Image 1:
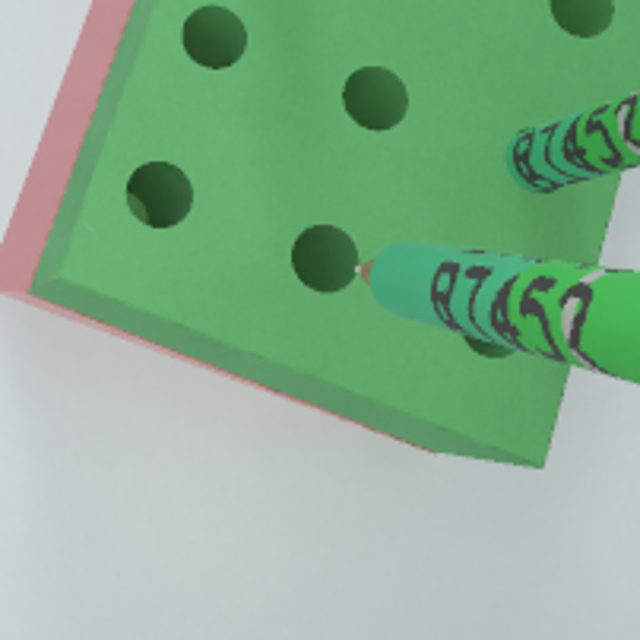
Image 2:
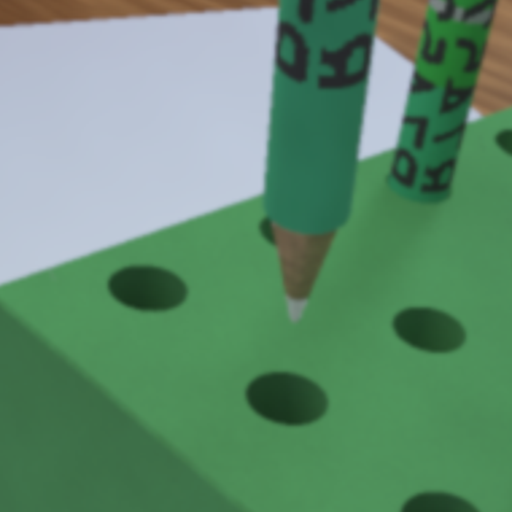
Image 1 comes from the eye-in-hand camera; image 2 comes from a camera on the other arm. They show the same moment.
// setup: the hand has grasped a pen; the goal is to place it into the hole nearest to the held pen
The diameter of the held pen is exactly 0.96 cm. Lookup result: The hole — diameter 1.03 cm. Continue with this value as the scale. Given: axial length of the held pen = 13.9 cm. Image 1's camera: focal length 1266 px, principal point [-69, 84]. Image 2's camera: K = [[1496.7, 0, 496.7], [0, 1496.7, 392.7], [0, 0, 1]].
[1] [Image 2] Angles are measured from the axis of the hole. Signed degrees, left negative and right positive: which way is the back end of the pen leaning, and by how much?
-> -3°

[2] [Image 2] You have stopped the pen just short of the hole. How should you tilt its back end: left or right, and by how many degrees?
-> Right, 3°

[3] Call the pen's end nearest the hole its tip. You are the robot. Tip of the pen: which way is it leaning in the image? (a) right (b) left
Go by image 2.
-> a

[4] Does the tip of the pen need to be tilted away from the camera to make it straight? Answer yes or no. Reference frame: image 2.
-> no

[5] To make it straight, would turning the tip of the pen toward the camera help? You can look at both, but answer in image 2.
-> Yes

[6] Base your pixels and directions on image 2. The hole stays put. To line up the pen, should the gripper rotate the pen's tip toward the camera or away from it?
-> Rotate the tip 8° toward the camera.

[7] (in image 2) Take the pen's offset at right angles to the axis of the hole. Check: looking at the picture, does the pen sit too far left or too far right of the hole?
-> Too far left

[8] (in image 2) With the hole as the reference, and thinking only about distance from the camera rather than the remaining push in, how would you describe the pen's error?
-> Closer to the camera than the target

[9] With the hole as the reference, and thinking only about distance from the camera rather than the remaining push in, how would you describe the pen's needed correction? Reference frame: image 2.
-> Further from the camera
